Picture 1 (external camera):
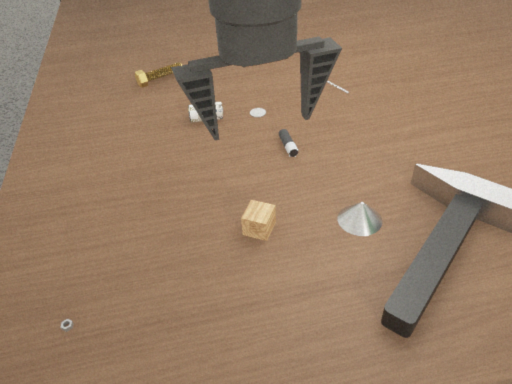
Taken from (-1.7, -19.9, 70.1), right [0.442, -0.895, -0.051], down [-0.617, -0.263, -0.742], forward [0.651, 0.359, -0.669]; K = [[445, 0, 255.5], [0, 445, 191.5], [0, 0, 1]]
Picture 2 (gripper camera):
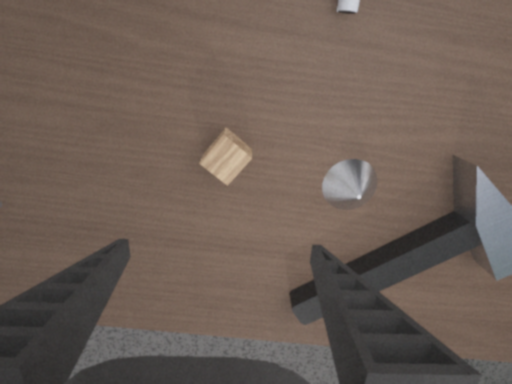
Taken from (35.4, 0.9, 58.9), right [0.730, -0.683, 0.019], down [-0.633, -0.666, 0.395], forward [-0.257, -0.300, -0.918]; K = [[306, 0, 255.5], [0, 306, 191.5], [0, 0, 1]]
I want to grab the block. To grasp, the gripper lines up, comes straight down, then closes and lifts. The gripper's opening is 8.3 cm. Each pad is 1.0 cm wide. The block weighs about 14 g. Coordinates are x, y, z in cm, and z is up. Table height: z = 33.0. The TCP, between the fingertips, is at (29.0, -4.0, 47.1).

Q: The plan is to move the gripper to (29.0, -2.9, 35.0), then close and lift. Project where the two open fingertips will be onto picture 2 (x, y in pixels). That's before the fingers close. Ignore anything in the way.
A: (172, 155) and (275, 159)

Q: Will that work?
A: Yes.

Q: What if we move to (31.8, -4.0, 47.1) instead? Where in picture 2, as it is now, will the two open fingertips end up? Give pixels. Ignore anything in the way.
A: (171, 208) and (361, 215)

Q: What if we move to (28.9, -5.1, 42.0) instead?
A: (172, 212) and (306, 216)

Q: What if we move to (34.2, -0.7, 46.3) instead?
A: (151, 108) and (355, 118)

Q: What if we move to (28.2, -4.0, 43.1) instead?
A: (145, 217) and (287, 221)

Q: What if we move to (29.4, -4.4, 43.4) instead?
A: (163, 212) and (309, 216)

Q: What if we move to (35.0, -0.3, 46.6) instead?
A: (155, 88) and (370, 98)

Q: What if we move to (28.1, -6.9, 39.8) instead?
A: (192, 222) and (308, 225)

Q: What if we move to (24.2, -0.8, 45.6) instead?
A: (31, 248) and (195, 252)
